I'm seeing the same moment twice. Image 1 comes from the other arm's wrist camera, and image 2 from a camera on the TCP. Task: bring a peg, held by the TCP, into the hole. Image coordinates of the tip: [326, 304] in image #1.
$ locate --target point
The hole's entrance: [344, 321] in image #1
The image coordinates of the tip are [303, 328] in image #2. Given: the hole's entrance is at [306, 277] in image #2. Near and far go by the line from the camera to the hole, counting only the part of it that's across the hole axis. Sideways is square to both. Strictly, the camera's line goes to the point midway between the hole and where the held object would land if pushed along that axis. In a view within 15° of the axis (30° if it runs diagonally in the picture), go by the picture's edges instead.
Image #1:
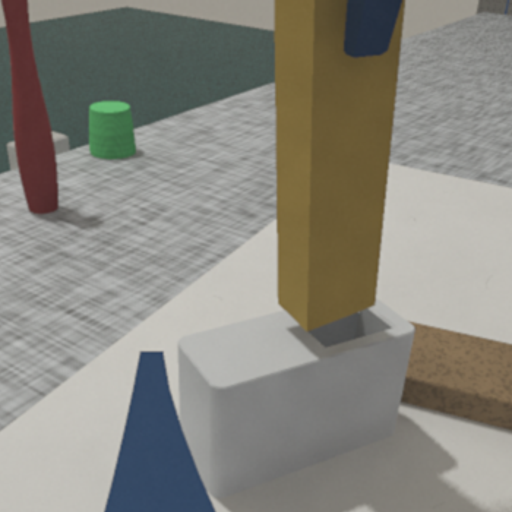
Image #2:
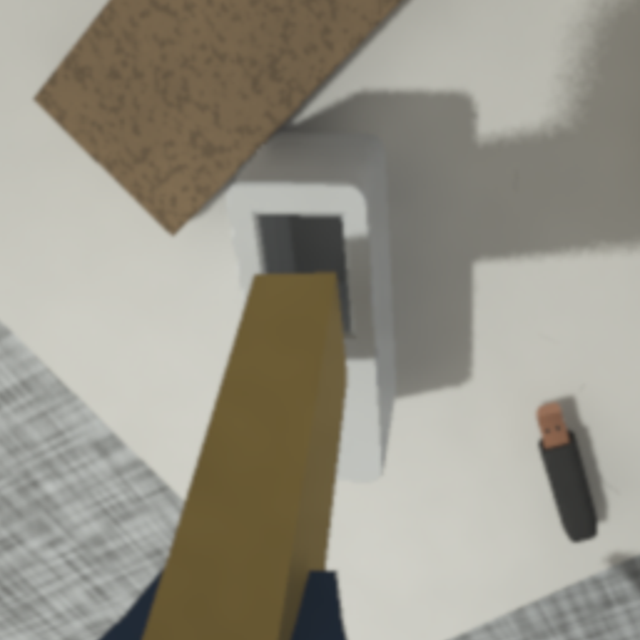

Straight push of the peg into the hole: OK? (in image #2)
No. Swing the peg's back end 5° left and 4° towards the camera, pivoting on its tip. Move the peg 0.0037 m left and 0.0078 m towards the camera. Then push it straight in.

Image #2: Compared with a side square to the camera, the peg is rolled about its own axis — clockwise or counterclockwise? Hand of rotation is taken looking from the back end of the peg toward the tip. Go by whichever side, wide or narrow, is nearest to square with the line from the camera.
counterclockwise
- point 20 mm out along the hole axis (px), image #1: [351, 271]
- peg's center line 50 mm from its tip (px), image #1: [332, 166]
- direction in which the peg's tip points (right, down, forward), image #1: [0.05, 0.77, 0.64]
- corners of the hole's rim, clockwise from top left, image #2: [256, 215], [341, 216], [351, 334], [273, 333]
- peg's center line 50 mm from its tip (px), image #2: [277, 460]
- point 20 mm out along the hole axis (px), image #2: [291, 311]
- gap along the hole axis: 0.0092 m
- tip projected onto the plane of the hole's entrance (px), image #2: [309, 312]
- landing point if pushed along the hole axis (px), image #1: [323, 327]

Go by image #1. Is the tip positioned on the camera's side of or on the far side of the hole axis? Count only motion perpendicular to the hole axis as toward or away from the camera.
camera's side

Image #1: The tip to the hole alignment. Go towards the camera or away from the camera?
away
